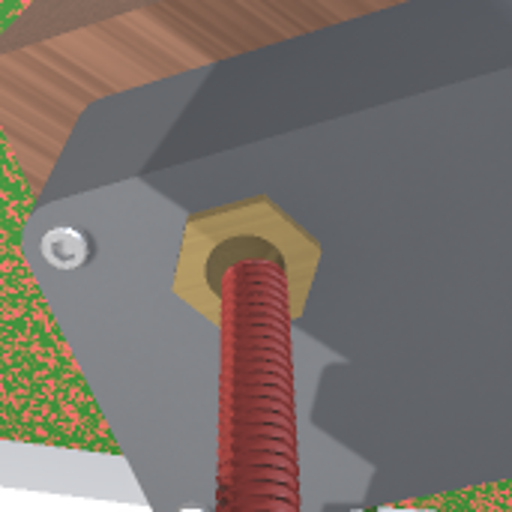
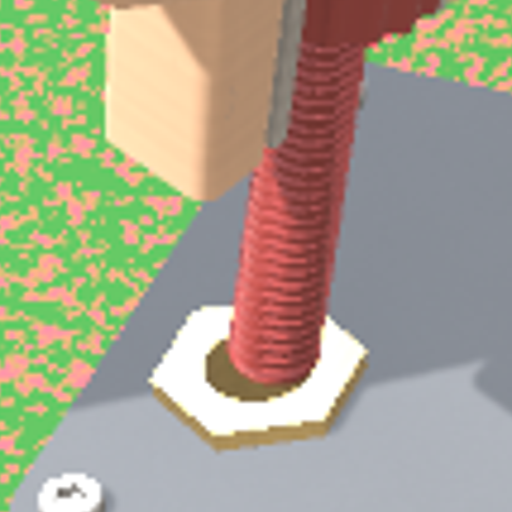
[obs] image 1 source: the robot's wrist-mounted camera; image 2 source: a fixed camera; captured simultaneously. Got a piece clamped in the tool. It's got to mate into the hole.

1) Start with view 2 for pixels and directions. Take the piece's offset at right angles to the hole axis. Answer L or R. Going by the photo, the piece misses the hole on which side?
R
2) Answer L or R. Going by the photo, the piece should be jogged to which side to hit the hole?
L
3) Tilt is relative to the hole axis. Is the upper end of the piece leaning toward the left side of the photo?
No
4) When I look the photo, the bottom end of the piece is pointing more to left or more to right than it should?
left
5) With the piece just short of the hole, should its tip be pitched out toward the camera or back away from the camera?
Out toward the camera
